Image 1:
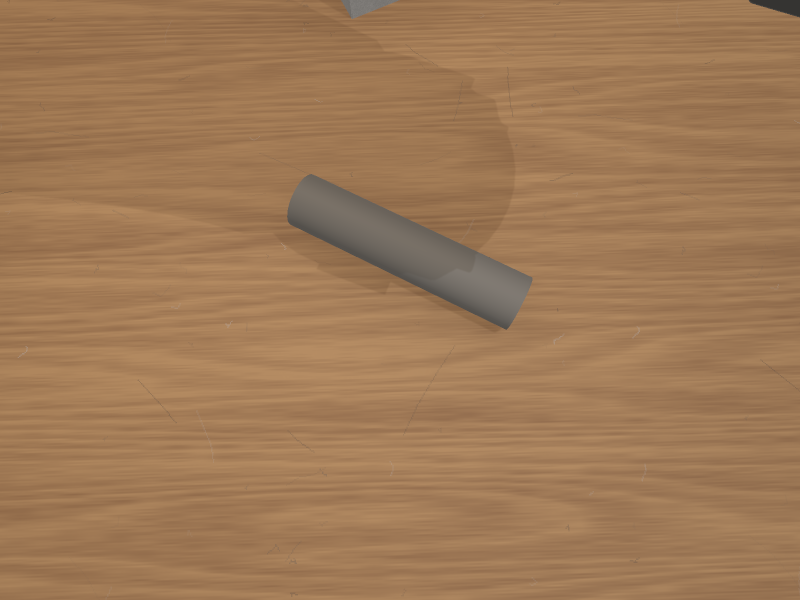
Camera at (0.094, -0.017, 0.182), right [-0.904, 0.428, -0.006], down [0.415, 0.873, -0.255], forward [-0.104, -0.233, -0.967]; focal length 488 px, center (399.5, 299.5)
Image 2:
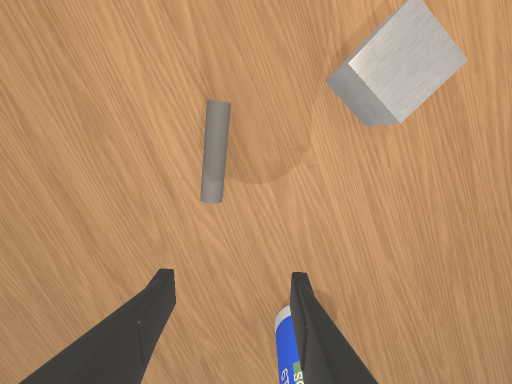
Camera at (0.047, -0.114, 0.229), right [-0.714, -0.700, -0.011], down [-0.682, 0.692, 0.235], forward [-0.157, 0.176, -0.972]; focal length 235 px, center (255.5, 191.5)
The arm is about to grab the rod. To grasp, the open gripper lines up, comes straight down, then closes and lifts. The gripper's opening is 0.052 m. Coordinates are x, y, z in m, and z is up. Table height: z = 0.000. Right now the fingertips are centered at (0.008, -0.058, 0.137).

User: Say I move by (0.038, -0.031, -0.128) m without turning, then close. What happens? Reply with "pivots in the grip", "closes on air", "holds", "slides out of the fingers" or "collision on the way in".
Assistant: collision on the way in
